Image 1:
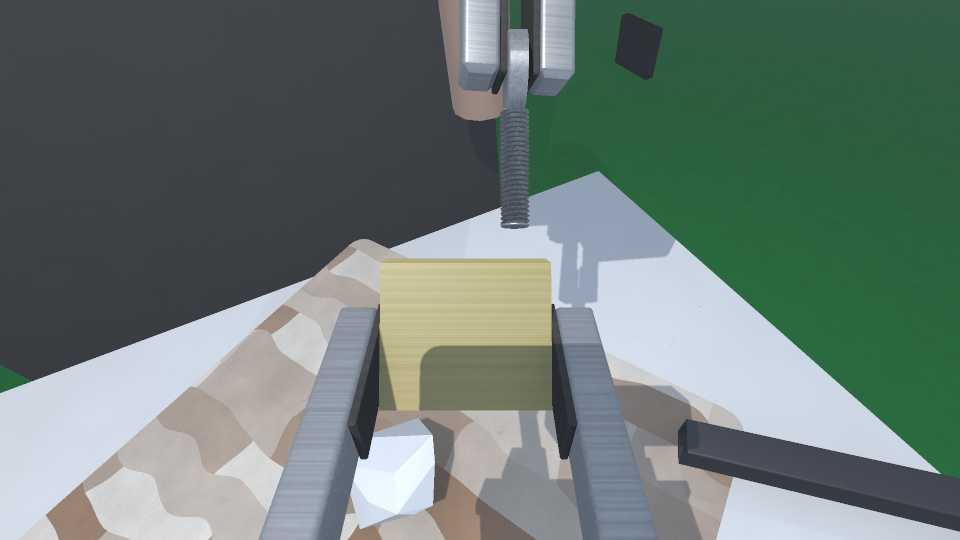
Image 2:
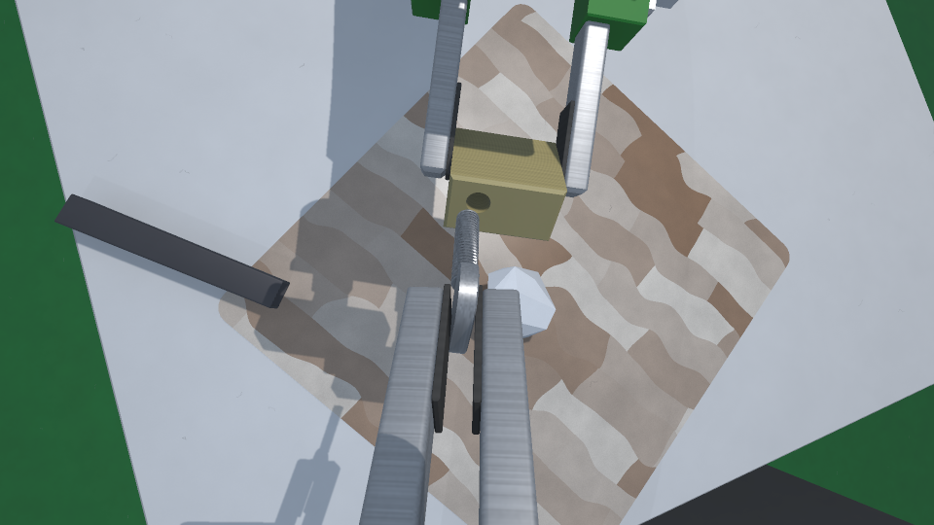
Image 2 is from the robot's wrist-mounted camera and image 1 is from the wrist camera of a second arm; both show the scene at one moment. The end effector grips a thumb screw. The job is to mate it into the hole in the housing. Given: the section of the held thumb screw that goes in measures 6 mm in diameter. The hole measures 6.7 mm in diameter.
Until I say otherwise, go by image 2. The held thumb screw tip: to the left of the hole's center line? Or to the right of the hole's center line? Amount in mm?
2.6 mm left

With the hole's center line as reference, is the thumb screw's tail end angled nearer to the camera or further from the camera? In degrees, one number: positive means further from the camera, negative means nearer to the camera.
0.0
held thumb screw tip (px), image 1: (514,226)
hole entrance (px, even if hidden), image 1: (502,260)
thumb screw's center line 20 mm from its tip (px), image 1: (514,128)
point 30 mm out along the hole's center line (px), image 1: (502,112)
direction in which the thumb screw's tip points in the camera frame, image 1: [0.00, 1.00, -0.04]
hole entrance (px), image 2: (478,202)
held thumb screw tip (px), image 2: (467,218)
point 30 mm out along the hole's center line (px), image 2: (475,283)
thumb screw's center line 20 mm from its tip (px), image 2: (464,273)
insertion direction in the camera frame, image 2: [0.04, -0.69, 0.72]
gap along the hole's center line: 6.8 mm
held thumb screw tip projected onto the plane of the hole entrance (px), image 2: (468,202)
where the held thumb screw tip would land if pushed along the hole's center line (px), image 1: (515,260)
